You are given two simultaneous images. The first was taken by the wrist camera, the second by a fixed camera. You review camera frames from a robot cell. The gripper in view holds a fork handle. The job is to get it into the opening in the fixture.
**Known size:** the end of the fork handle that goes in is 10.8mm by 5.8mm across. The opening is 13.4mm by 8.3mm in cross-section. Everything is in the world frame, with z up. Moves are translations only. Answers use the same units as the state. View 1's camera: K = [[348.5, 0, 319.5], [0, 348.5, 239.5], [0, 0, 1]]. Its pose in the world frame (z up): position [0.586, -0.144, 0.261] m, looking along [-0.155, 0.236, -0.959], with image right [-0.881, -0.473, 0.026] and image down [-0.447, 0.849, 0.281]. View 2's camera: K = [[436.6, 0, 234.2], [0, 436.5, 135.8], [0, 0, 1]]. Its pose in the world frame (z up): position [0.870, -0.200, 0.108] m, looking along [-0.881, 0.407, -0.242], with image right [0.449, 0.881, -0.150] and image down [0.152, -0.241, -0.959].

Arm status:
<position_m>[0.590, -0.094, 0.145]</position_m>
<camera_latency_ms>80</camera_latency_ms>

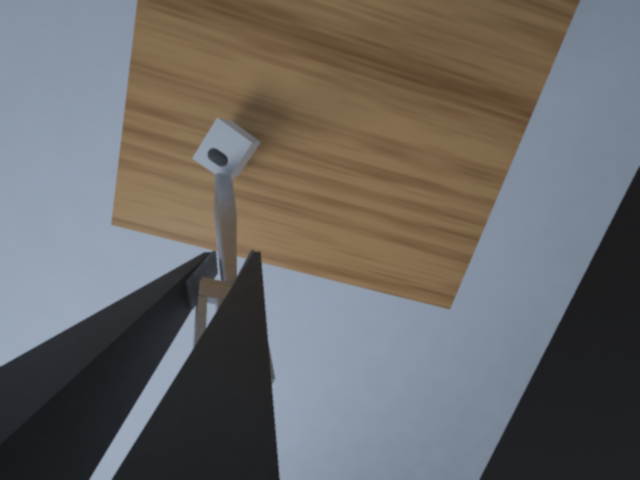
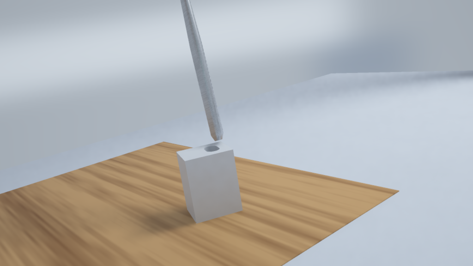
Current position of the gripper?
[0.590, -0.094, 0.145]

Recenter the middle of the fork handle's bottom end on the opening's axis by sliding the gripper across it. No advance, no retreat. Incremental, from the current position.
[0.008, -0.009, 0.000]
